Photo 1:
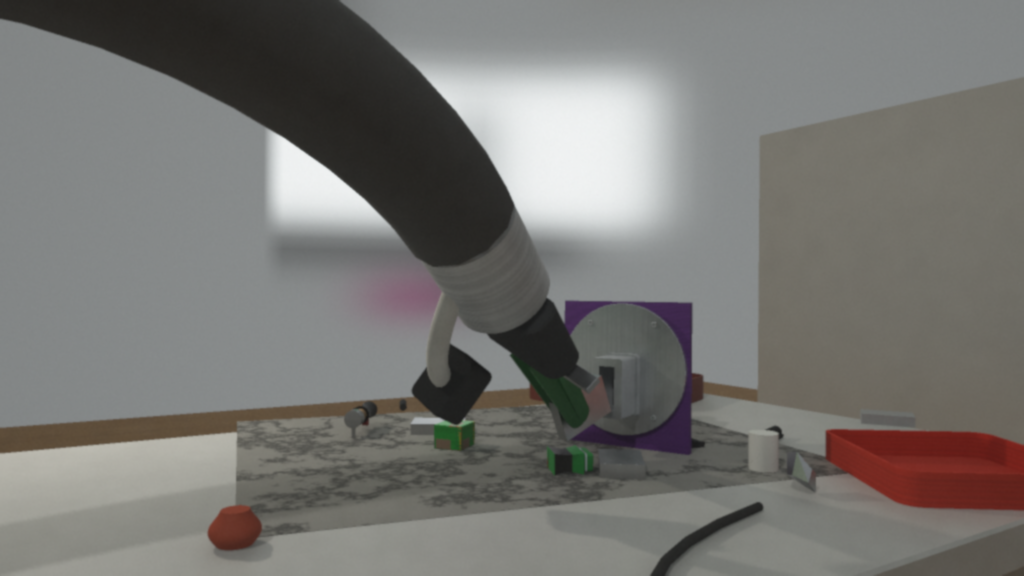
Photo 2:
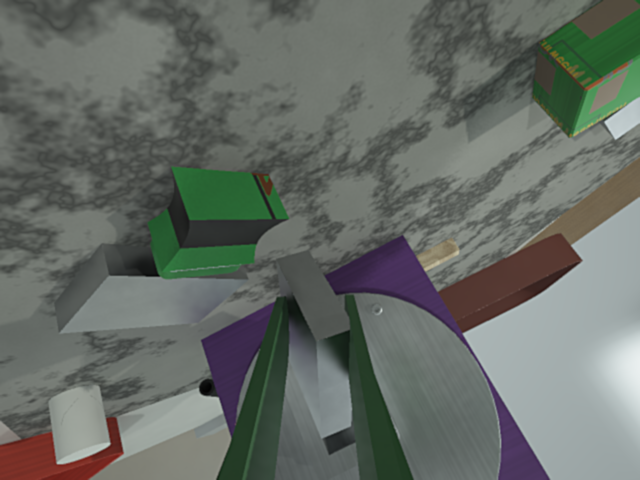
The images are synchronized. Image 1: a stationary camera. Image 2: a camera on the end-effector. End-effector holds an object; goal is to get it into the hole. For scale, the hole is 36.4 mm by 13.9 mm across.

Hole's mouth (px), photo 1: [606, 388]
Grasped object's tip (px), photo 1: [602, 392]
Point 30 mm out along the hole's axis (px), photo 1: [590, 392]
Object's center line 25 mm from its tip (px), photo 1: [580, 406]
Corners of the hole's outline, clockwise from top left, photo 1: [599, 365], [614, 366], [613, 410], [598, 409]
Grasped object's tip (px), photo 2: [317, 389]
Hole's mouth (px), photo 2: [325, 396]
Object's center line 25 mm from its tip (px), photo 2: [314, 345]
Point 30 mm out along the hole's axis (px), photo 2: [303, 397]
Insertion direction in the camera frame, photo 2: [0.23, 0.34, 0.91]
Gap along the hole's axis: 8.4 mm
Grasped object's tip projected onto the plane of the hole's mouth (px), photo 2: [322, 389]
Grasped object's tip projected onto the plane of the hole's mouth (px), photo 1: [606, 391]
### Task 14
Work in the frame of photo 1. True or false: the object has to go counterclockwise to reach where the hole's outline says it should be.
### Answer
False.
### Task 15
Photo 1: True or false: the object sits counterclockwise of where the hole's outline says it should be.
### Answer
True.
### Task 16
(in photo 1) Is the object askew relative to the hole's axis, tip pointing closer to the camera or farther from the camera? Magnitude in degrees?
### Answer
29.5° closer
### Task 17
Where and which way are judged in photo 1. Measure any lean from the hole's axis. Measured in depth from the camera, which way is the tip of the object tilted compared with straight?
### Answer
Toward the camera
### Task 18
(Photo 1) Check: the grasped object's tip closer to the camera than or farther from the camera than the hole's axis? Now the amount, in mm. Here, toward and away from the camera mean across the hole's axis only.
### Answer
1.0 mm farther
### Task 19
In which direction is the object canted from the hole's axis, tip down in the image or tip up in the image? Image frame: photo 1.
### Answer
Up
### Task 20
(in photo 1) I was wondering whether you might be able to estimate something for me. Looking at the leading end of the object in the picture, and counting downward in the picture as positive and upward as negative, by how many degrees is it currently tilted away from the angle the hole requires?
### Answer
-14.8°
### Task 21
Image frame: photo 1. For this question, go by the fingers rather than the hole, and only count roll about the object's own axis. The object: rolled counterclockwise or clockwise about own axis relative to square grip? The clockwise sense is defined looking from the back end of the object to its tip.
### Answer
Counterclockwise
